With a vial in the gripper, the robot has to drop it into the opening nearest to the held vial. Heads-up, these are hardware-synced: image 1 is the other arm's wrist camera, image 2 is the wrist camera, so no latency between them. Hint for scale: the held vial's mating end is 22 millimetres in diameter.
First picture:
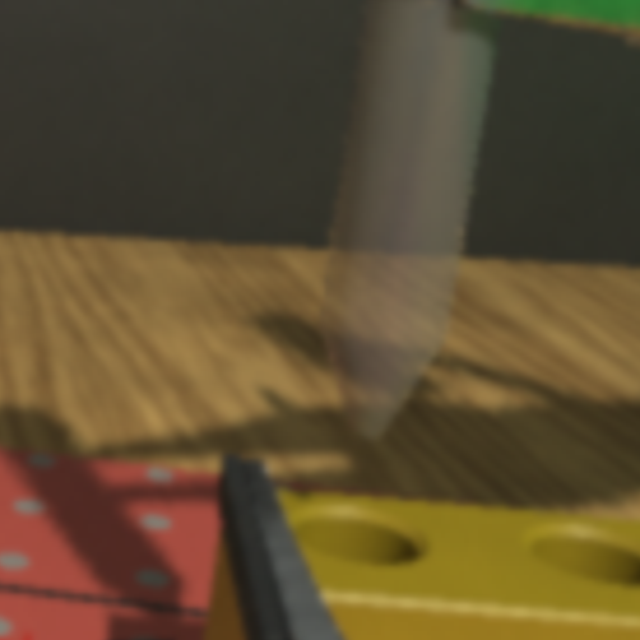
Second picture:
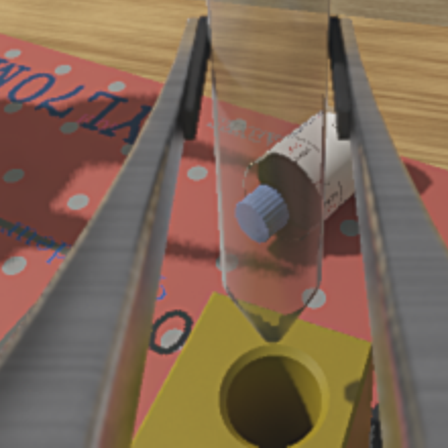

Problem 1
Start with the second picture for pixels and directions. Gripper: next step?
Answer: Move the vial 2 mm to the near side. Then guide it straight in.
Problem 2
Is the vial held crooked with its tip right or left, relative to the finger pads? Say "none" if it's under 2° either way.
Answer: none
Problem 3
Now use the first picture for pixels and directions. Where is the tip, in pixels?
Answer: (365, 432)
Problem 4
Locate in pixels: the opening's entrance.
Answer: (356, 533)
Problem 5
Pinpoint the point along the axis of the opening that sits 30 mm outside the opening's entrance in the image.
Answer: (381, 381)
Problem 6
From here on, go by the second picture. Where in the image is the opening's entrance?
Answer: (274, 395)
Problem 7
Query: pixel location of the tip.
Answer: (272, 332)
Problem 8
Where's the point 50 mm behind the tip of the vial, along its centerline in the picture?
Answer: (270, 166)
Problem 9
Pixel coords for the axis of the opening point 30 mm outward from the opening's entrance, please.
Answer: (271, 310)
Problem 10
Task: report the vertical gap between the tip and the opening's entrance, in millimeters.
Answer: 20 mm
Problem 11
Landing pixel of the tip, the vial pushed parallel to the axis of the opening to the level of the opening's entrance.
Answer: (274, 388)
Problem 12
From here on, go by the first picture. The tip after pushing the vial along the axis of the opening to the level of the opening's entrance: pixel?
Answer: (349, 534)
